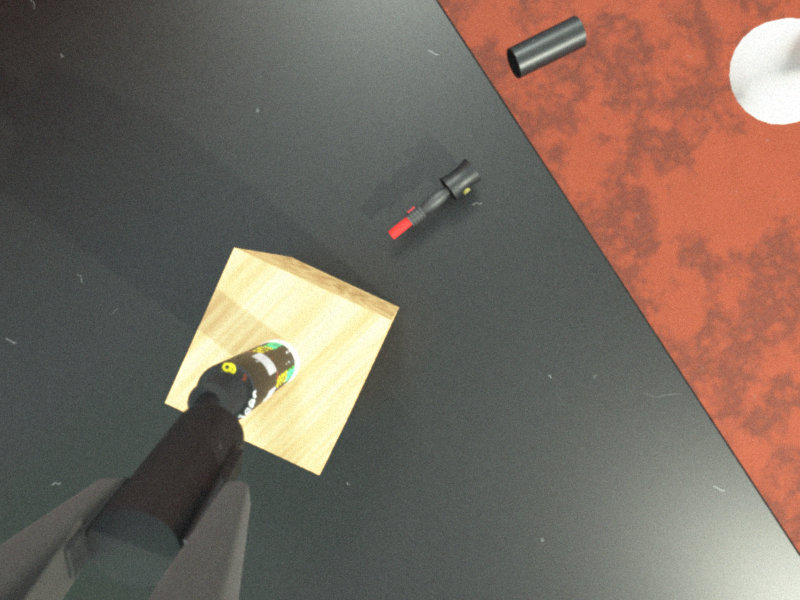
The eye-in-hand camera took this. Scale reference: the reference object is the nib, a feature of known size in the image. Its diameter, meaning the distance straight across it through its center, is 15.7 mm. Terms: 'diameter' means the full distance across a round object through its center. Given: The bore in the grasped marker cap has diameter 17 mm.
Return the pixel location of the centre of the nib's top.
(195, 411)

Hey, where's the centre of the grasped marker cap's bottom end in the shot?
(210, 434)

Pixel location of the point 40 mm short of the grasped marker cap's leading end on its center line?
(149, 526)

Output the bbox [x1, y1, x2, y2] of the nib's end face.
[188, 403, 203, 418]

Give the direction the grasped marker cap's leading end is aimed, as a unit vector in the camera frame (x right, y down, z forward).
[0.04, -0.30, 0.95]

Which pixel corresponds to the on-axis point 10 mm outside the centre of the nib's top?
(182, 419)

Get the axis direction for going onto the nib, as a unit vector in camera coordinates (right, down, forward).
[0.03, -0.04, 1.00]

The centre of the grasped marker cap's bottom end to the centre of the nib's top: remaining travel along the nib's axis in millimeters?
6.1 mm

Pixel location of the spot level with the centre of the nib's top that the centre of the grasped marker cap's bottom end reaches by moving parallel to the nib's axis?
(217, 428)

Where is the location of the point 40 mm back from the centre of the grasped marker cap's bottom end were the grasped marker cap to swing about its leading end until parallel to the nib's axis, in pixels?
(146, 482)

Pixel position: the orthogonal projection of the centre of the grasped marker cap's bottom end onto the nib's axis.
(187, 416)

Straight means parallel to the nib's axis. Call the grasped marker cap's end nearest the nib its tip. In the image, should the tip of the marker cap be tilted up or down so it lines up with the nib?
down

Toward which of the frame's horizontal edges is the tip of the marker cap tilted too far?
Toward the top edge

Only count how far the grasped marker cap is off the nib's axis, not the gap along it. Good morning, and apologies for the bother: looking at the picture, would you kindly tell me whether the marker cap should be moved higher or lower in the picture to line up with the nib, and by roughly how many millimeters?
Higher, by 5.5 mm

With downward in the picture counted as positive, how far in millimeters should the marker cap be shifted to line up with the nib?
-5.5 mm

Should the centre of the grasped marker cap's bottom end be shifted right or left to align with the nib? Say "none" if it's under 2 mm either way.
left

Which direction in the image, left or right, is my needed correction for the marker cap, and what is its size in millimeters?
Left, 6.7 mm
